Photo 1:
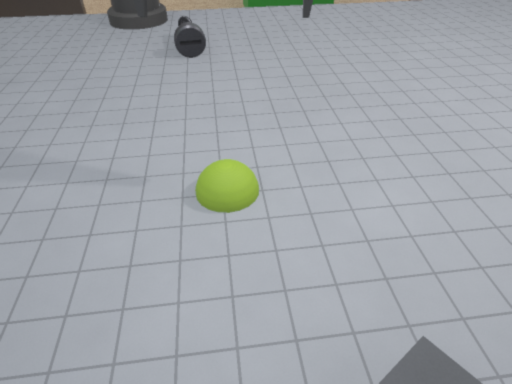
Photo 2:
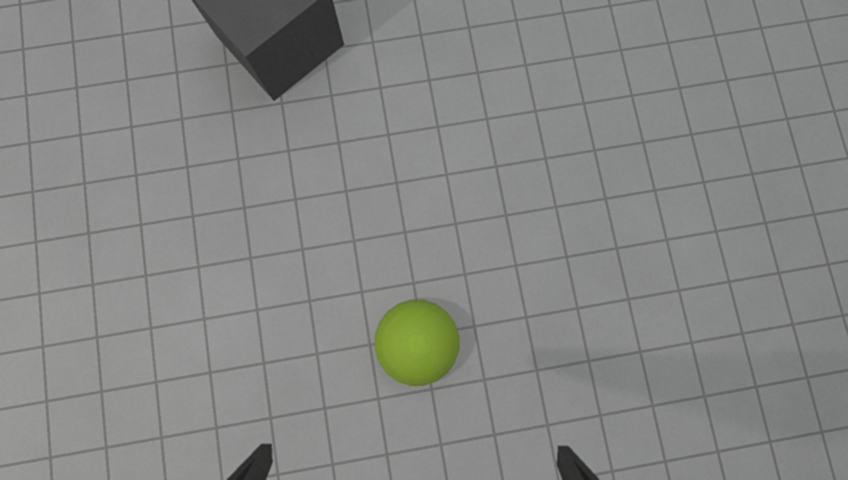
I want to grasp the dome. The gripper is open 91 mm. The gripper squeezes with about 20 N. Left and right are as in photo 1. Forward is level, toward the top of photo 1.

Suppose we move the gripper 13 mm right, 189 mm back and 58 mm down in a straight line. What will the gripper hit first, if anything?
The cube
